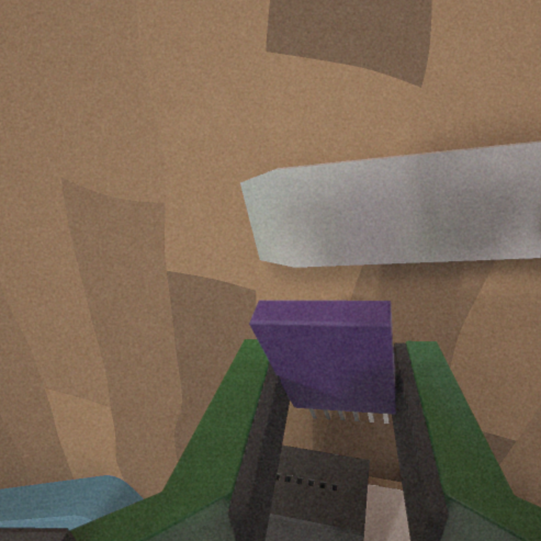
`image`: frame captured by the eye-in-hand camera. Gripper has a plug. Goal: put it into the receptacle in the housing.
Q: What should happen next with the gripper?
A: Swing the plug's tail end 9° right and 15° farther from the camera, pivoting on its tip. Shift the plug 8.8 mm left and 2.8 mm farther from the camera. Then guide it straight in.
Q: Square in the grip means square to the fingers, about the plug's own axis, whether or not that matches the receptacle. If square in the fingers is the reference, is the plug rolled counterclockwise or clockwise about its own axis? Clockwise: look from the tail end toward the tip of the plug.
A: clockwise
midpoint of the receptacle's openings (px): [305, 481]
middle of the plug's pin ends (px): [350, 418]
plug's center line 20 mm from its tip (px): [333, 358]
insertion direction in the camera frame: [-0.02, 0.91, 0.41]
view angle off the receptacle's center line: 28°
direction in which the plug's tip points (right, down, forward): [0.13, 0.77, 0.63]
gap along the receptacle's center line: 23.2 mm
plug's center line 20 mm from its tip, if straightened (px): [353, 328]
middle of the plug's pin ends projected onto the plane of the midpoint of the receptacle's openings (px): [347, 494]
